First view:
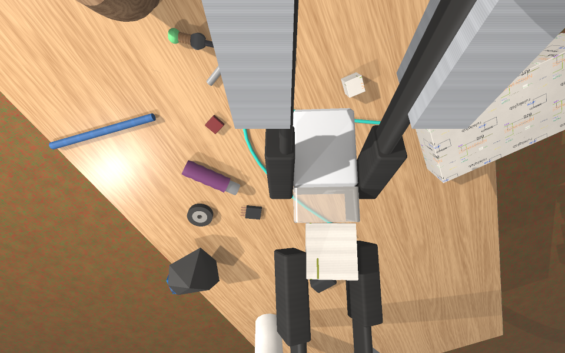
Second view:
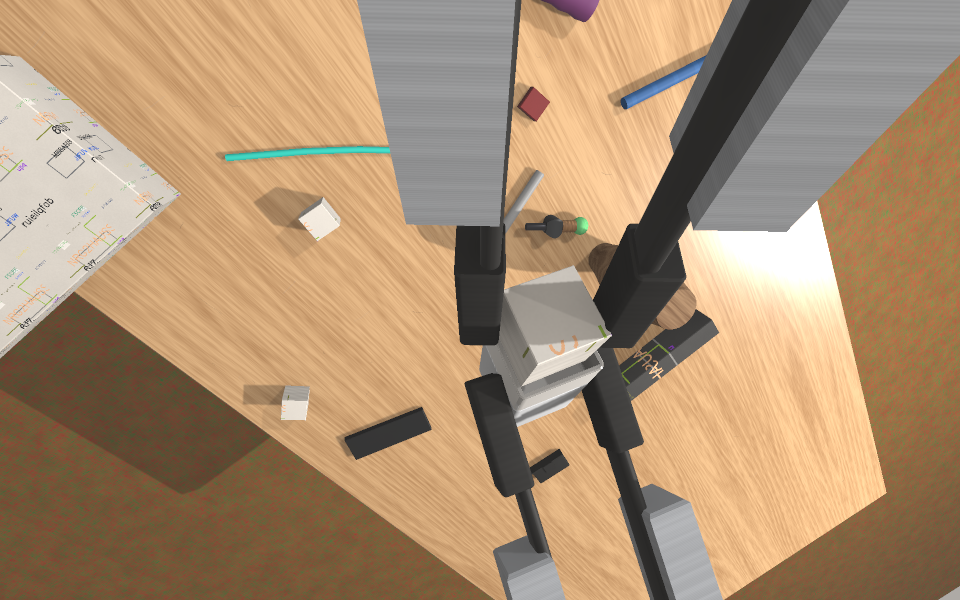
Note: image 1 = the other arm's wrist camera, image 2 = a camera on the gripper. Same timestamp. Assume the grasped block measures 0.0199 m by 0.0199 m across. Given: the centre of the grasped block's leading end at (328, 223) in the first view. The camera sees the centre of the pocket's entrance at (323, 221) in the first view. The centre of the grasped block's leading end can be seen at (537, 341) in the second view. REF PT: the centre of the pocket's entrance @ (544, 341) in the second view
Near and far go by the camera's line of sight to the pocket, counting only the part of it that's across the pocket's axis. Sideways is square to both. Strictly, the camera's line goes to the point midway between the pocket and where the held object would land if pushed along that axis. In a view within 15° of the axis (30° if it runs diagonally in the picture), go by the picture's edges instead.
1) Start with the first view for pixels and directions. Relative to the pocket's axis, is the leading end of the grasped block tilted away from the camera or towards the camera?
away
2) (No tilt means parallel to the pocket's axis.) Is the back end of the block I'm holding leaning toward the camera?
Yes.
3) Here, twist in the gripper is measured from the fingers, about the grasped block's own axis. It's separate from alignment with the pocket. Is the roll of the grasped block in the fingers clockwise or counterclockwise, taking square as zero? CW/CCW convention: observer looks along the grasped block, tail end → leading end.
counterclockwise
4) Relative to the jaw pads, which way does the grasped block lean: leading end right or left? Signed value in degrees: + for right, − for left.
5
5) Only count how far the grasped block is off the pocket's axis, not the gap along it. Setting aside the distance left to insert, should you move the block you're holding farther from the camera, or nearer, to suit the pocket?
Nearer
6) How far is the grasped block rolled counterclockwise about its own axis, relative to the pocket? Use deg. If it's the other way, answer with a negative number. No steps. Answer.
1
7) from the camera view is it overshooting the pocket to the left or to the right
to the right
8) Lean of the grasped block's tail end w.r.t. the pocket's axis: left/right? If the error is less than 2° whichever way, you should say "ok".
ok
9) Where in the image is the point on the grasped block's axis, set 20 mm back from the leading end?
(329, 271)
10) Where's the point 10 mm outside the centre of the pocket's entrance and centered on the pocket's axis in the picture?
(324, 245)
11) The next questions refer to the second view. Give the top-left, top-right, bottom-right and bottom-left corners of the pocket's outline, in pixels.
(490, 319), (562, 294), (600, 364), (523, 394)
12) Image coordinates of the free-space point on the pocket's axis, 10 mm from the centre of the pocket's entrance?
(550, 327)
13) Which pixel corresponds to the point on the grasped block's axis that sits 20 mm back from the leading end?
(554, 315)
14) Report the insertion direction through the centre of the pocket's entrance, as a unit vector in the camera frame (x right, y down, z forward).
[-0.05, 0.44, 0.90]
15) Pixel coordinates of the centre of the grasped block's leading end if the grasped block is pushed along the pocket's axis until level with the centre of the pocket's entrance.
(537, 342)
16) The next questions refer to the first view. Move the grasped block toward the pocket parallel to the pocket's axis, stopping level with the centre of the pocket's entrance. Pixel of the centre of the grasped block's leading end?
(328, 221)
